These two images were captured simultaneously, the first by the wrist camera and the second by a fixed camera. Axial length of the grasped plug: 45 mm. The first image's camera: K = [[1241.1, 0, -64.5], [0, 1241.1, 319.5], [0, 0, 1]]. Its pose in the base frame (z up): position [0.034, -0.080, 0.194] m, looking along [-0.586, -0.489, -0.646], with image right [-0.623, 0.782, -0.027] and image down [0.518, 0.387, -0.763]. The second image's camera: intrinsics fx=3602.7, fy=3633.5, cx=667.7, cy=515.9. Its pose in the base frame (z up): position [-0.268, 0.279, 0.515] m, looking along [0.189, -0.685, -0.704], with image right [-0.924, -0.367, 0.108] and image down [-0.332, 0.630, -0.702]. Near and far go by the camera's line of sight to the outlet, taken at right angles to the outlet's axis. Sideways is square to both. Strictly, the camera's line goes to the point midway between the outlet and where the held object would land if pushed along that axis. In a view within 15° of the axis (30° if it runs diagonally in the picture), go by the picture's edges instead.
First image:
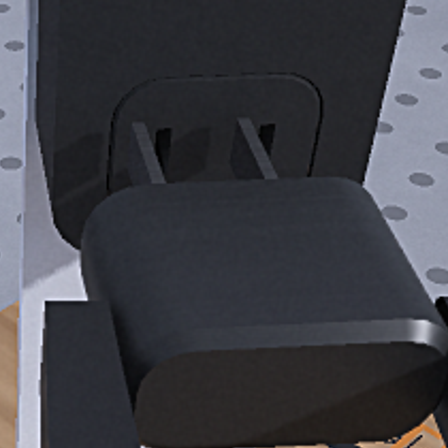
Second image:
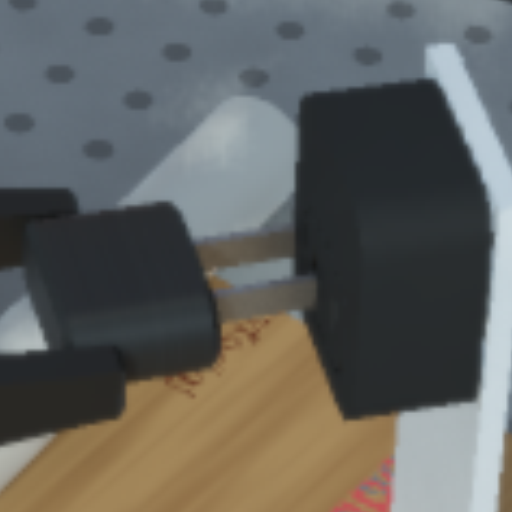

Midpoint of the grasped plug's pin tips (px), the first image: (186, 141)
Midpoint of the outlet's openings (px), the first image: (213, 149)
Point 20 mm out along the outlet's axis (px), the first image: (249, 246)
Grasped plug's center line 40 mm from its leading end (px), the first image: (275, 365)
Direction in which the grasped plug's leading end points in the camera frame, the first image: [-0.06, -0.65, 0.76]
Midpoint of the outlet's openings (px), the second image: (323, 290)
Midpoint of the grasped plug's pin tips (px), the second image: (306, 264)
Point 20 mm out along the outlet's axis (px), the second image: (206, 307)
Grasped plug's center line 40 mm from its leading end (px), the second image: (70, 304)
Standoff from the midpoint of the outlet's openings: 2.1 mm
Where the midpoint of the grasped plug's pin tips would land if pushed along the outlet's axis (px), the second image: (318, 262)
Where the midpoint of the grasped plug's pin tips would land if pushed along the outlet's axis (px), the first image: (183, 132)
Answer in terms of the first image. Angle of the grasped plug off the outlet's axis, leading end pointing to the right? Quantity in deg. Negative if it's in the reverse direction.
-1.3
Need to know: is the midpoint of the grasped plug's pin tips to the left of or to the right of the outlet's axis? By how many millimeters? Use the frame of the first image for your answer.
Left, 2.6 mm
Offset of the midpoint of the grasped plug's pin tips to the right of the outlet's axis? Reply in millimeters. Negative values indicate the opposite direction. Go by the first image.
-2.6
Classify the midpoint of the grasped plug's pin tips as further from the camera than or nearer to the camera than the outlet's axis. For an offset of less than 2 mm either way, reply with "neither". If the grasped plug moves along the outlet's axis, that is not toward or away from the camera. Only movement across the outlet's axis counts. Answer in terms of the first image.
Nearer
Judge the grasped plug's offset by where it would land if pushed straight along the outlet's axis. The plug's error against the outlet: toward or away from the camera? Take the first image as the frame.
Toward
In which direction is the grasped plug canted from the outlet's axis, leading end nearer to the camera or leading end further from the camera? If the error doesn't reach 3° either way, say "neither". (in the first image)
neither
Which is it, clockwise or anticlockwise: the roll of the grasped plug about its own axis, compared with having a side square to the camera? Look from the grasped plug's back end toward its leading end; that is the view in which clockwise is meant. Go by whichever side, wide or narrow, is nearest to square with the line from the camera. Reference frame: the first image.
Clockwise
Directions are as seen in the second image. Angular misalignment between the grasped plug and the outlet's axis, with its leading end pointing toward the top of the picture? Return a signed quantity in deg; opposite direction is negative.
1.4
